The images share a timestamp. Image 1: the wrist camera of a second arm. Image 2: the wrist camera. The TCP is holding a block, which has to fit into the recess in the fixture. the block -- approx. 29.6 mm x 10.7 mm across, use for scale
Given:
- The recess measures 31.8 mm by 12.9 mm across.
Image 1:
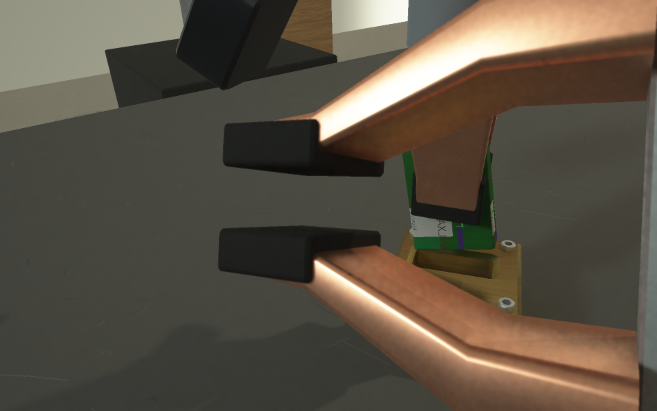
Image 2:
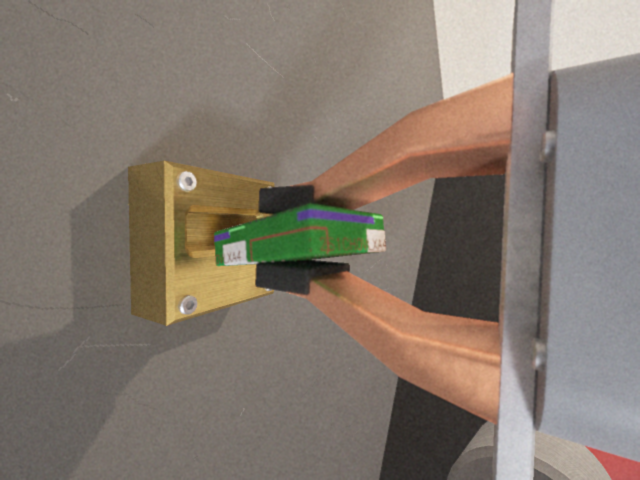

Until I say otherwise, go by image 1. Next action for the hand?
Tilt the block's rear end 11° right and 11° towards the camera, pivoting on its leading end. Twist it 3° counterclockwise, as seen from its rear end. Move the block 0.0058 m away from the camera. Then guide it straight in.
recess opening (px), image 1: (453,260)
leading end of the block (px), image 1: (455,244)
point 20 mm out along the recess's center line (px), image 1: (457,217)
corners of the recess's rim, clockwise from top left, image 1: (416,245), (494,257), (493,276), (411,263)
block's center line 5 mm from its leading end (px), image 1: (454,232)
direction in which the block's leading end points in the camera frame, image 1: [0.17, 0.95, 0.28]
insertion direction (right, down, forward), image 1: [0.03, 0.87, 0.49]
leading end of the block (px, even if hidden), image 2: (255,248)
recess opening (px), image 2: (230,231)
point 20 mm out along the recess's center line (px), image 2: (273,232)
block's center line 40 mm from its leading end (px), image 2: (347,231)
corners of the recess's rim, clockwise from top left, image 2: (190,211), (260,214), (260,246), (190,252)
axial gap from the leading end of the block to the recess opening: 0.0115 m
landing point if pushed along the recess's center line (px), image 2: (231,246)
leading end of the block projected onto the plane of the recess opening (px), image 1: (453,268)
